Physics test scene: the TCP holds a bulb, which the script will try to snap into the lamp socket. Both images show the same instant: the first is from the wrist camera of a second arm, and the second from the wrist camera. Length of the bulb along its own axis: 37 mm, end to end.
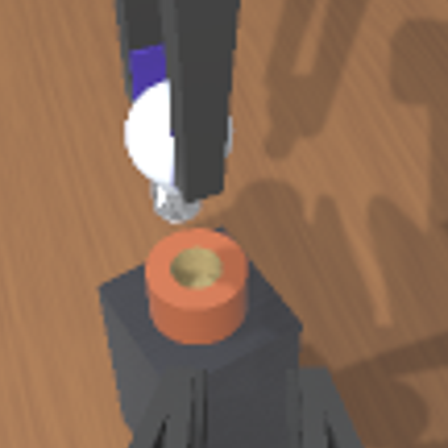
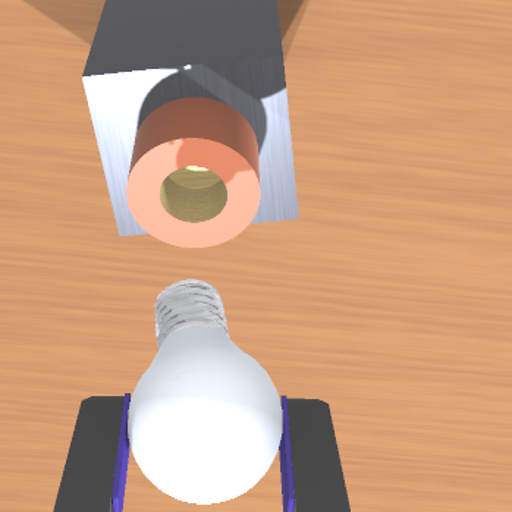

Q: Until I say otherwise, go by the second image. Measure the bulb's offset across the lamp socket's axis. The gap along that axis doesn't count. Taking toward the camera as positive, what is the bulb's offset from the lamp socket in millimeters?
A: -4 mm

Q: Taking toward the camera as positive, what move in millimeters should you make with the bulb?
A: 4 mm

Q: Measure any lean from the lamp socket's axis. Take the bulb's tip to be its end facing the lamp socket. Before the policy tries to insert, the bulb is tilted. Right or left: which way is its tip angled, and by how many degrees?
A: Left, 8 degrees

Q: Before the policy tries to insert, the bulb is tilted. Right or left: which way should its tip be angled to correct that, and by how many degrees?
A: Right, 8 degrees

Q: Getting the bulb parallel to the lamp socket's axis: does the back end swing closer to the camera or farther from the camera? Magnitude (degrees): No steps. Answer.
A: Farther, 1 deg
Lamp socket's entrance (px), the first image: (196, 267)
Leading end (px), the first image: (177, 202)
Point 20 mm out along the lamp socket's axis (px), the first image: (193, 217)
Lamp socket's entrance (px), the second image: (193, 195)
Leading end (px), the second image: (188, 304)
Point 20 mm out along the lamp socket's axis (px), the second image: (189, 259)
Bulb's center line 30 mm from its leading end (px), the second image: (208, 442)
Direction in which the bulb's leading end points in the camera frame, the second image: [-0.15, -0.53, 0.84]
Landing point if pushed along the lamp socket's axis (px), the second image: (193, 211)
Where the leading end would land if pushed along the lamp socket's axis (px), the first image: (181, 273)
